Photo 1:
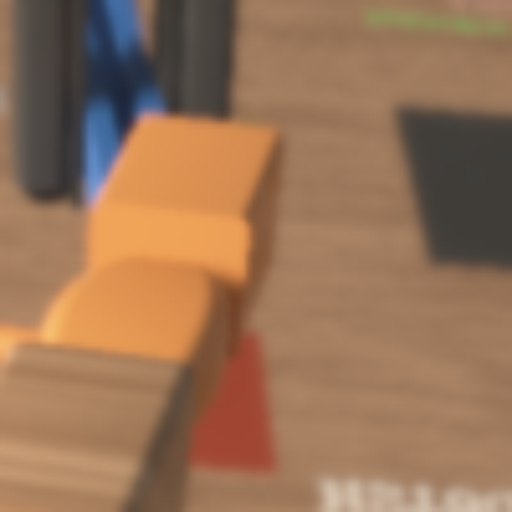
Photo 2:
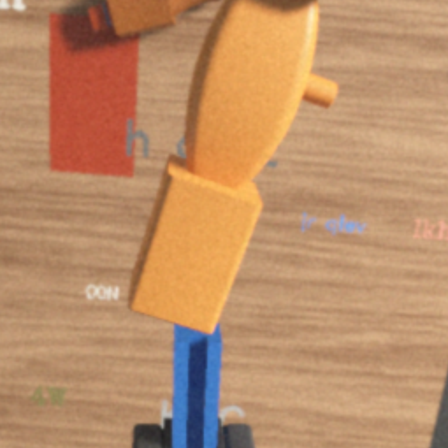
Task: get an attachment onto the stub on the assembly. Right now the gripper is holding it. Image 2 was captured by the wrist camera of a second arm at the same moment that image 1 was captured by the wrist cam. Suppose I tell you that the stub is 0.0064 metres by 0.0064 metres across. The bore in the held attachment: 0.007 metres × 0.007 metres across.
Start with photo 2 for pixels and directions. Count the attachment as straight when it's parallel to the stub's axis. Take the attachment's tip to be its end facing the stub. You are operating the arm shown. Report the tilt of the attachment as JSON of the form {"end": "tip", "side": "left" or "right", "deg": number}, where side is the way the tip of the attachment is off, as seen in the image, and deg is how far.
{"end": "tip", "side": "left", "deg": 18}
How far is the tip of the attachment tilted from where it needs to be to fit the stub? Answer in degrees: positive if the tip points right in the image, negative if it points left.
-18°
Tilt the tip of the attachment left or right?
Right
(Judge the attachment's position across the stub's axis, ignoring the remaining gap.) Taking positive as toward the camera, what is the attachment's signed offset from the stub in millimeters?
+6.2 mm
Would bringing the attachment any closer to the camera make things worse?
Yes
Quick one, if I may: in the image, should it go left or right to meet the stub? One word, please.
right
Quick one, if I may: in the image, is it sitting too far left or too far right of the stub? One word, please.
left
